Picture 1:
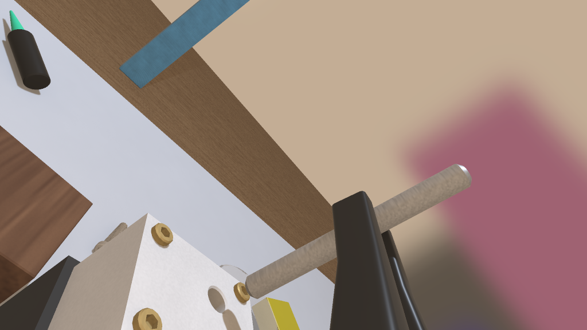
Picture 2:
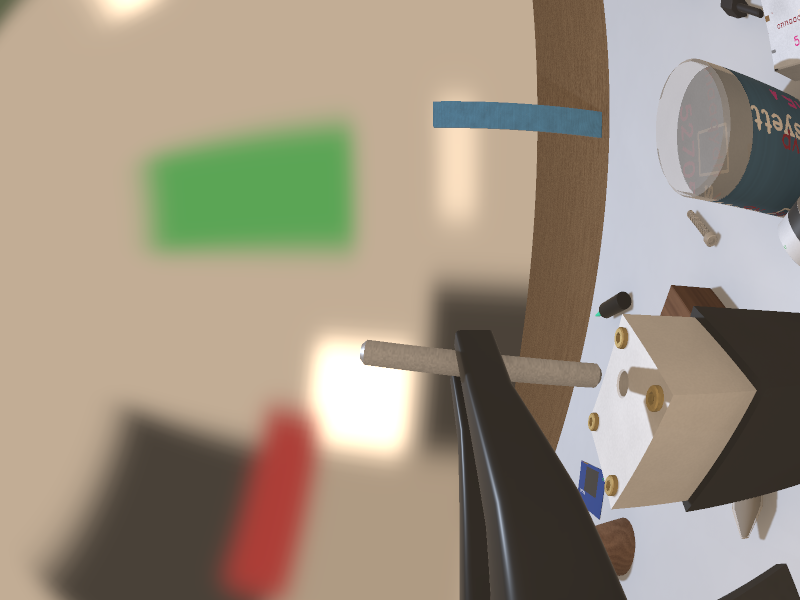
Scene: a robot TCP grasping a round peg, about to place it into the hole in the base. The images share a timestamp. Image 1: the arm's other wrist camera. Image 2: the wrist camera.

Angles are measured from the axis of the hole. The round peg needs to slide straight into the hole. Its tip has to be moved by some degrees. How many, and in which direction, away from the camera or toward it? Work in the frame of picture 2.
4 degrees, toward the camera.
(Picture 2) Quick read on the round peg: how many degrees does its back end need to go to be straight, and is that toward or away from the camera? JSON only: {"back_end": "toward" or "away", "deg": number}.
{"back_end": "away", "deg": 4}
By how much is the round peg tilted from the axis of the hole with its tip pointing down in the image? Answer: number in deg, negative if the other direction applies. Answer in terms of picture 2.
+3
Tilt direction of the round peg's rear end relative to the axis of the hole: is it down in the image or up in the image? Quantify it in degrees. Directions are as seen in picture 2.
Up, 3°
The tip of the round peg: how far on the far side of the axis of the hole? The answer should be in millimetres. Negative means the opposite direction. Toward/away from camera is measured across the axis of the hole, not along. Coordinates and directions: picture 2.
-2.2
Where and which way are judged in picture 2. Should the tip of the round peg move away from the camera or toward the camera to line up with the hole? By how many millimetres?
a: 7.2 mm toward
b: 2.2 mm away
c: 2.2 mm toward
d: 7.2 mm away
b
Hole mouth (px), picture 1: [218, 299]
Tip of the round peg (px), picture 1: [249, 289]
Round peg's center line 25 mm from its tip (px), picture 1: [322, 250]
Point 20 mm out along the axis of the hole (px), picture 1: [271, 263]
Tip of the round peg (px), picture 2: [598, 375]
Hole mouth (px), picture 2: [622, 383]
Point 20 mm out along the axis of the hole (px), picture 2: [562, 383]
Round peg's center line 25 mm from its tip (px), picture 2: [519, 369]
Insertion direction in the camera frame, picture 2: [0.98, 0.05, -0.18]
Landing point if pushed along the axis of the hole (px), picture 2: [625, 376]
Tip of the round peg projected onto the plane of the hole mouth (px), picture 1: [225, 305]
